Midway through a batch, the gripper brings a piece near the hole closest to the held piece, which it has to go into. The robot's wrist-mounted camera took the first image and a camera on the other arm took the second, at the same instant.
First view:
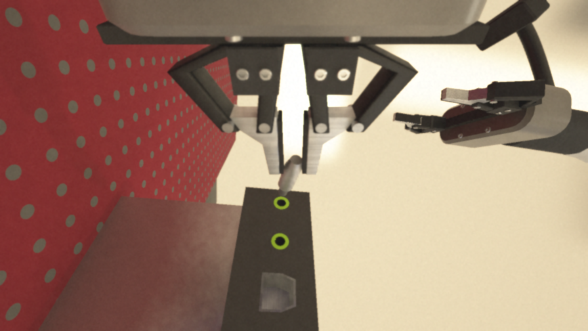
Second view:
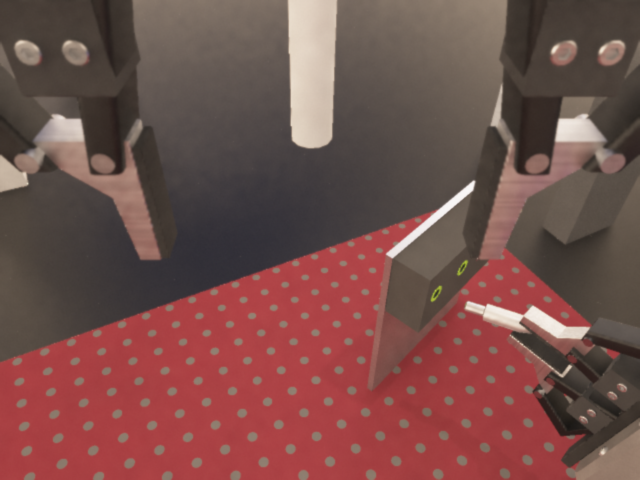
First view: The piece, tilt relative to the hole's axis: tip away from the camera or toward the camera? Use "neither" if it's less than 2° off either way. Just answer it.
Away
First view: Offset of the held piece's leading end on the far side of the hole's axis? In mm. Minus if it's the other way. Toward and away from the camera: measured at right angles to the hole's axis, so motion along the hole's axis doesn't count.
-4.7
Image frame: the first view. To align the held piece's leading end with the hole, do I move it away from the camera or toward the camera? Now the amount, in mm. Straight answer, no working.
Away, 4.7 mm
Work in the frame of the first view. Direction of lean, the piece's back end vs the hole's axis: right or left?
Right
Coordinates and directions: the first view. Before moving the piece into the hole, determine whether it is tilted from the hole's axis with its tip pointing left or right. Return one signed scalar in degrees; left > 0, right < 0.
6.3
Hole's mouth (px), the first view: [281, 202]
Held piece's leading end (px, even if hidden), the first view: [282, 192]
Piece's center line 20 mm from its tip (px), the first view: [289, 176]
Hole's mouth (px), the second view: [436, 293]
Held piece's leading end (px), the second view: [465, 305]
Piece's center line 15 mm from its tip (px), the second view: [492, 314]
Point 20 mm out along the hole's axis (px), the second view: [467, 312]
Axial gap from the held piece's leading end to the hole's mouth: 16.0 mm
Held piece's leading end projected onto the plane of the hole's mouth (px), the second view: [440, 290]
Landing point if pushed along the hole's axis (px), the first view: [279, 208]
